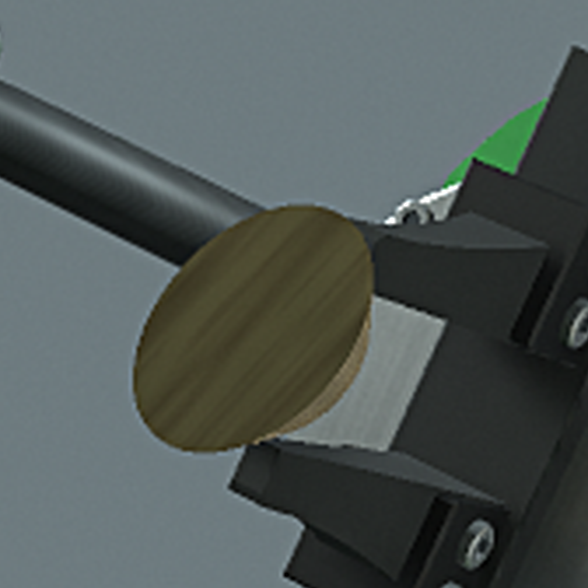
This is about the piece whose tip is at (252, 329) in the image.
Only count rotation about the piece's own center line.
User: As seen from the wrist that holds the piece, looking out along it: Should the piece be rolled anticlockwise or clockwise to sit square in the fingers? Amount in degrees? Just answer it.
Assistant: 18° clockwise
